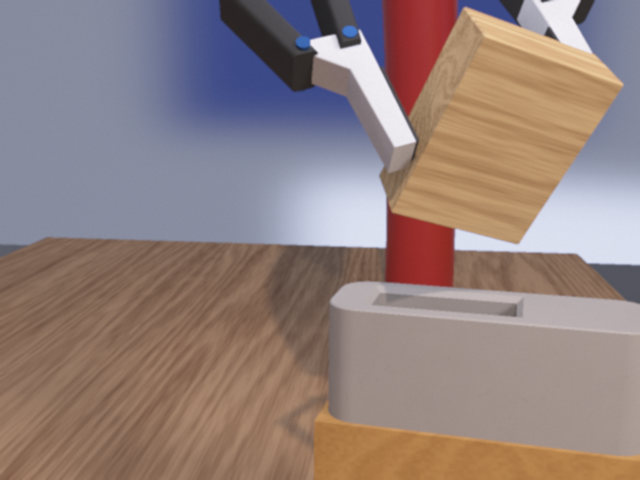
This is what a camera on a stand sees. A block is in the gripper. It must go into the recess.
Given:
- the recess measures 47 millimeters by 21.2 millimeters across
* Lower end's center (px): [448, 211]
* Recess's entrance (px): [444, 300]
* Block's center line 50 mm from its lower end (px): [526, 76]
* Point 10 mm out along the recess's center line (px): [445, 271]
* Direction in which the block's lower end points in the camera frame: [-0.37, 0.77, 0.53]
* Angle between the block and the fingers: 73.2 degrees
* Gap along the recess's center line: 30.0 mm
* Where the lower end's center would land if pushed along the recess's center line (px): [444, 300]

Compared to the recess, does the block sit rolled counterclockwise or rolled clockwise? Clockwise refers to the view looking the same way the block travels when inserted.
Counterclockwise

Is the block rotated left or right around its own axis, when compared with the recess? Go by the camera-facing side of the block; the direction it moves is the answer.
Right

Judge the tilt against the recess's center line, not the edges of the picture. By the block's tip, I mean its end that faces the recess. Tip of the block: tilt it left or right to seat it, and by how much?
Right by 24.5°

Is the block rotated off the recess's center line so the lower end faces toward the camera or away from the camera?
Away

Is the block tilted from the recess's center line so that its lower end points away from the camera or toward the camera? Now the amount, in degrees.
Away, 19.3 degrees

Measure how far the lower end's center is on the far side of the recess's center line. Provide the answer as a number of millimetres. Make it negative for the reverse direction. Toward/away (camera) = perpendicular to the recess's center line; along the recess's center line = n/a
-0.2

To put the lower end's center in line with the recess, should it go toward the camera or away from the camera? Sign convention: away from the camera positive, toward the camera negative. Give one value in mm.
0.2
